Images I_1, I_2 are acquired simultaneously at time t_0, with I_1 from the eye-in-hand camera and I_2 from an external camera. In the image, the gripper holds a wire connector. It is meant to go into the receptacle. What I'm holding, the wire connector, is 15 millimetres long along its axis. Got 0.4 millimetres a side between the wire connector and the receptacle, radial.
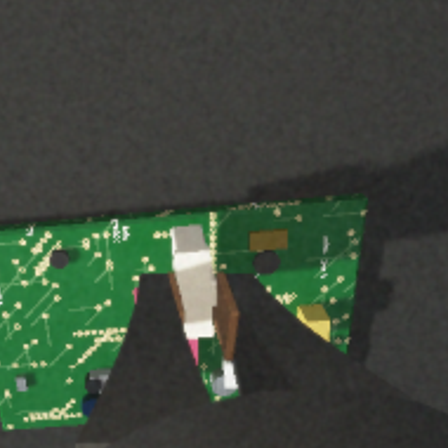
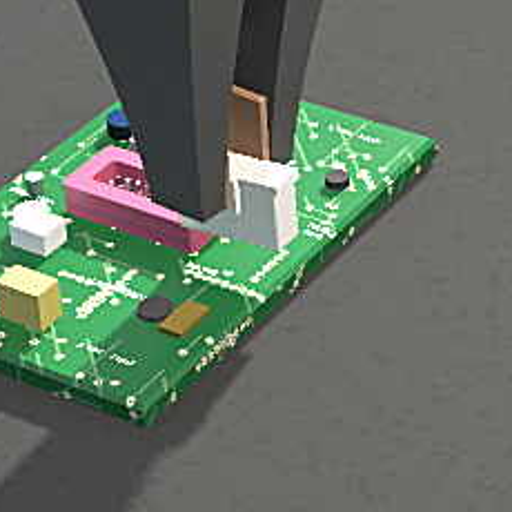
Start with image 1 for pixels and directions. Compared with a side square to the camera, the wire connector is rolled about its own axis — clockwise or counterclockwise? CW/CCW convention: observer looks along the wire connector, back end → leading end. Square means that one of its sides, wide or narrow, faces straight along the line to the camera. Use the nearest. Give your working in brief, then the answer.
Across its leading end, its midline runs from (173, 266) to (203, 263)
Square to the camera, that would run from (173, 268) to (202, 262)
So it's rolled about 7° clockwise
Final answer: Clockwise

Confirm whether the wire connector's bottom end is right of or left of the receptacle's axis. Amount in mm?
Right, 9.8 mm

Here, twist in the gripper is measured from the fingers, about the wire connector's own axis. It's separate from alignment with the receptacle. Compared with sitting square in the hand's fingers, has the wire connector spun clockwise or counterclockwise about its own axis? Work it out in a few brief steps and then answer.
Across its leading end, its midline runs from (173, 266) to (203, 263)
Square in the fingers, that would run from (173, 265) to (202, 265)
So it's rolled about 7° counterclockwise
Final answer: Counterclockwise

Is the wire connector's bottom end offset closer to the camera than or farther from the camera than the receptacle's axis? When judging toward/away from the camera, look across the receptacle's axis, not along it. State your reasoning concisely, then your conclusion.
Image 1: leading end at (188, 265), receptacle at (168, 346)
Image 2: leading end at (239, 230), receptacle at (149, 184)
Let g be the gap along the axis, d the offset away from image 1's camera, and s the offset to the right in image 1
s ≈ 9.8 mm
In image 1 it looks -19.7 mm out along the axis: 0.59 g + 0.81 d - 0.04 s = -19.7
In image 2 it looks -10.4 mm out along the axis: 0.84 g + 0.27 d - 0.47 s = -10.4
Solving: g = 1.0 mm, d = -24.6 mm
Final answer: Closer

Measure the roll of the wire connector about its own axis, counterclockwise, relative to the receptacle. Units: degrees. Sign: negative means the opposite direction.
2

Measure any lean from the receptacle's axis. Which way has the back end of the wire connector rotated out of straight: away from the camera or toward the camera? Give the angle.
Away from the camera, 2°

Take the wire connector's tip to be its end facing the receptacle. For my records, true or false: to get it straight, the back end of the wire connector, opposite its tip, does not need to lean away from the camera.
True

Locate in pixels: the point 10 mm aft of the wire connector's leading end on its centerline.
(192, 286)

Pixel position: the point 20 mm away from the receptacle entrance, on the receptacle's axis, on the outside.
(176, 393)

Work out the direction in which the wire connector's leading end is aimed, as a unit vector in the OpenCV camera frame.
[0.02, -0.54, 0.84]

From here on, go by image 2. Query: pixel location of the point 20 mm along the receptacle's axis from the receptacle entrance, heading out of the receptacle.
(141, 99)

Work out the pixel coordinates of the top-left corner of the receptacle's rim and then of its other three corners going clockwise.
(89, 178), (113, 159), (209, 190), (185, 210)

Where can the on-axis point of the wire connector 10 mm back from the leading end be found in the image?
(234, 185)

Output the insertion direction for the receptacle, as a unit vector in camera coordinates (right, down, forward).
[0.04, 0.84, 0.54]

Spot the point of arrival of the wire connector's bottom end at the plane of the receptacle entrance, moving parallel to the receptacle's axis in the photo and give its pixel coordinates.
(239, 233)

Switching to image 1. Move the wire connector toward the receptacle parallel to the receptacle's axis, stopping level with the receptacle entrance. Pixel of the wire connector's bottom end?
(187, 263)
